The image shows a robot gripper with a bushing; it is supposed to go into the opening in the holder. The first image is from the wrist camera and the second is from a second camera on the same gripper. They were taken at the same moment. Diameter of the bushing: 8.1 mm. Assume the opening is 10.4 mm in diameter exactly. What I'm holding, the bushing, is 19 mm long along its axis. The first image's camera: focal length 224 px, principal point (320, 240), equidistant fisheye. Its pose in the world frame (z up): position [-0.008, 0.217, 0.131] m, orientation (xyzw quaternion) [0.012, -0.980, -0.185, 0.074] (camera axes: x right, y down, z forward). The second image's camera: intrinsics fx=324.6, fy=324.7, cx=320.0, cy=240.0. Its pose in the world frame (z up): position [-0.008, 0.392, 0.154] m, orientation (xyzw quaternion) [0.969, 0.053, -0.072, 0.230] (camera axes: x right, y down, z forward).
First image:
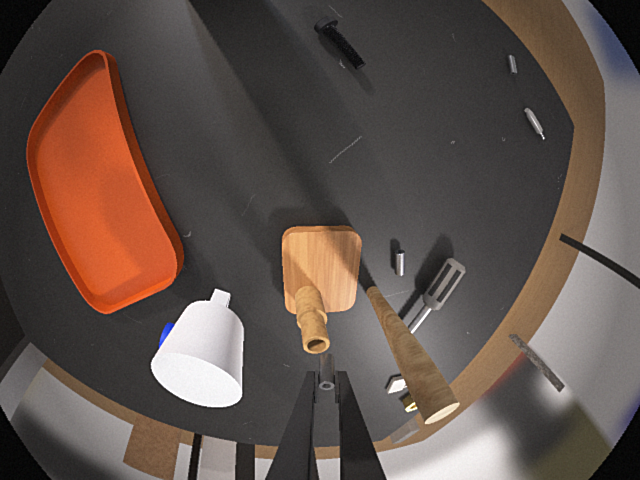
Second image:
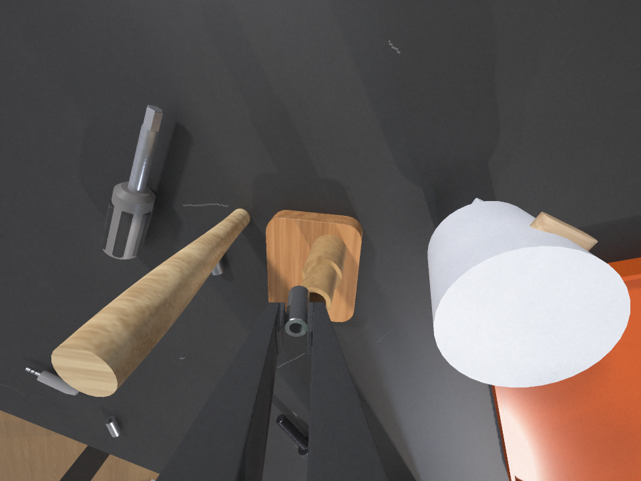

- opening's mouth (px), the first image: (316, 345)
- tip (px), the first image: (326, 357)
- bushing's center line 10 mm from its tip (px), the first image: (326, 372)
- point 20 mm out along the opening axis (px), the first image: (322, 375)
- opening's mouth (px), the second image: (313, 302)
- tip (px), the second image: (299, 294)
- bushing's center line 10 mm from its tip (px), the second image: (297, 310)
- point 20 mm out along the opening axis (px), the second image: (303, 337)
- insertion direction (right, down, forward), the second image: [0.16, -0.44, 0.88]
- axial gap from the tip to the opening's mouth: 4.2 mm
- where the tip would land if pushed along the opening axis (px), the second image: (301, 288)
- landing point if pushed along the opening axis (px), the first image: (325, 352)
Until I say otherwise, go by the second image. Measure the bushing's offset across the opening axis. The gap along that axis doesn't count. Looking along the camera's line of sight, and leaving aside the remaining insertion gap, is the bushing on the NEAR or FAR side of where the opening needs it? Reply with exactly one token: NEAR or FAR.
NEAR
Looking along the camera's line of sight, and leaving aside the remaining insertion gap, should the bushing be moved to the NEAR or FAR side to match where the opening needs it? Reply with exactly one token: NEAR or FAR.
FAR
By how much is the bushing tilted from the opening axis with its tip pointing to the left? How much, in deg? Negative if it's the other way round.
+9
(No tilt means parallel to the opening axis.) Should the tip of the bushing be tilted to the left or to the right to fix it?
The tip should be tilted to the right.
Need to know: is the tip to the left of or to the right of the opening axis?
left
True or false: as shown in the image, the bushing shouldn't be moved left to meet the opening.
True
